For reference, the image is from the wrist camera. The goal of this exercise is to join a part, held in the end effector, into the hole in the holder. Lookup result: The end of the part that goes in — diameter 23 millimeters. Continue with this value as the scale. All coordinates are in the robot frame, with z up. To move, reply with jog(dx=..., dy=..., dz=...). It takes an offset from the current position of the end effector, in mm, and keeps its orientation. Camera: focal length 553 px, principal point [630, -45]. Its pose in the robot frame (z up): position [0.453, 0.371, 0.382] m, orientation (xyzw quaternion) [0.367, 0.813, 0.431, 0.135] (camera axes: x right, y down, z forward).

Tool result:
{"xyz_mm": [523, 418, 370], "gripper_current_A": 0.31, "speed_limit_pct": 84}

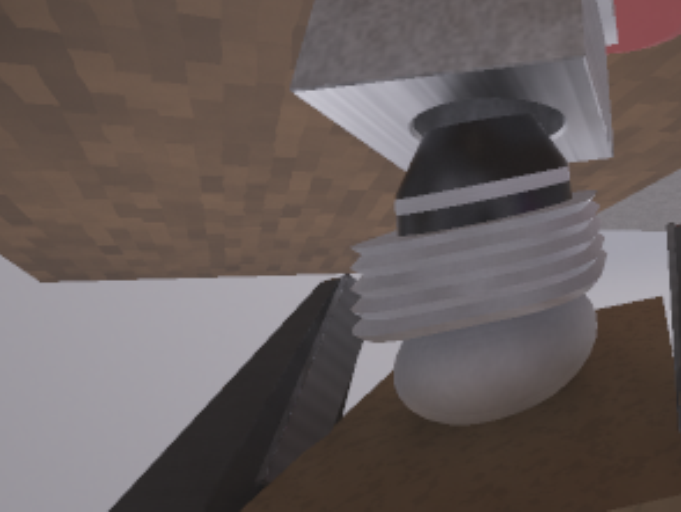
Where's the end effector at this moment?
[523, 418, 370]
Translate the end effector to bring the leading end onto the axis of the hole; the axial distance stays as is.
jog(dx=7, dy=6, dz=0)
